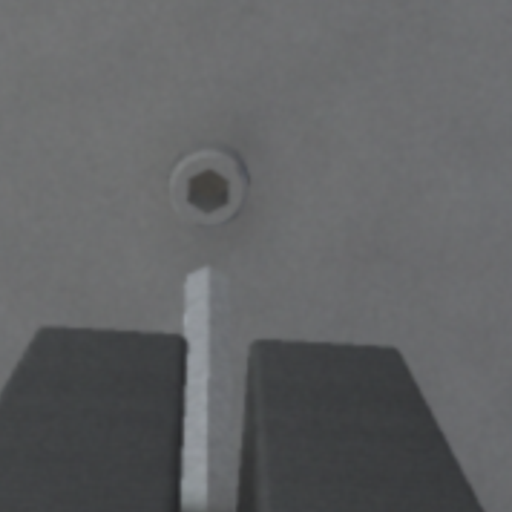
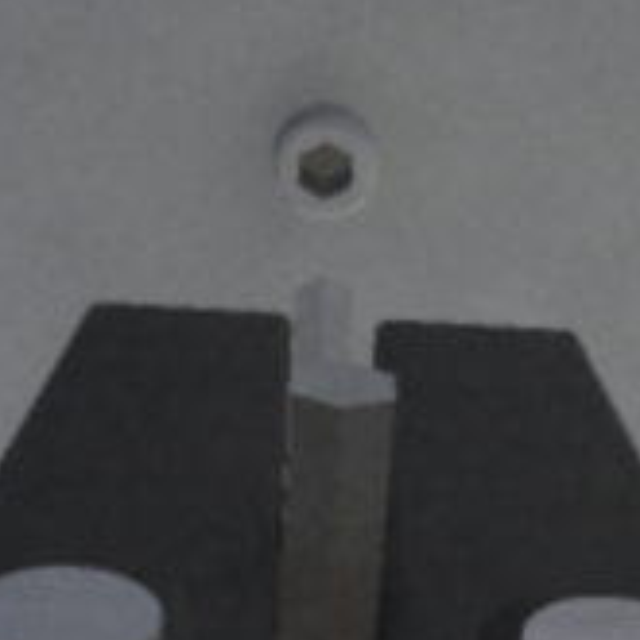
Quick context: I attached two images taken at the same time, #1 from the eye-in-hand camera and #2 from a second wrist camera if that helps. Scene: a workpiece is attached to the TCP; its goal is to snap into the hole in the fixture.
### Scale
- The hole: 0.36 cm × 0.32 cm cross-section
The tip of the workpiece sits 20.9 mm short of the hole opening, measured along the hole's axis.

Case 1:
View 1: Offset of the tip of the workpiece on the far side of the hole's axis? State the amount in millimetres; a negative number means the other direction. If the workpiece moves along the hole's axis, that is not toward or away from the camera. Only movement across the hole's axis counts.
0
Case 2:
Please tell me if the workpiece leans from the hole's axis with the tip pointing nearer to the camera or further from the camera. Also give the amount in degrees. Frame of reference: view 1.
0°
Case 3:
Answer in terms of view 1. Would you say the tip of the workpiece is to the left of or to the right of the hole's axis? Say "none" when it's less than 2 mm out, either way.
none
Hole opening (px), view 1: [208, 191]
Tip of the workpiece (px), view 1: [206, 287]
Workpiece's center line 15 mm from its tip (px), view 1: [206, 377]
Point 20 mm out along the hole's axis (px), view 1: [206, 281]
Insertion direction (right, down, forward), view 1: [0.00, -0.46, 0.89]
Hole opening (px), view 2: [325, 171]
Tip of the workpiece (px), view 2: [322, 302]
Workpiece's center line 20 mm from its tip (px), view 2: [317, 477]
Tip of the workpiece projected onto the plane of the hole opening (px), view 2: [324, 169]
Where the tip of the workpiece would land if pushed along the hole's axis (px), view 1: [208, 192]
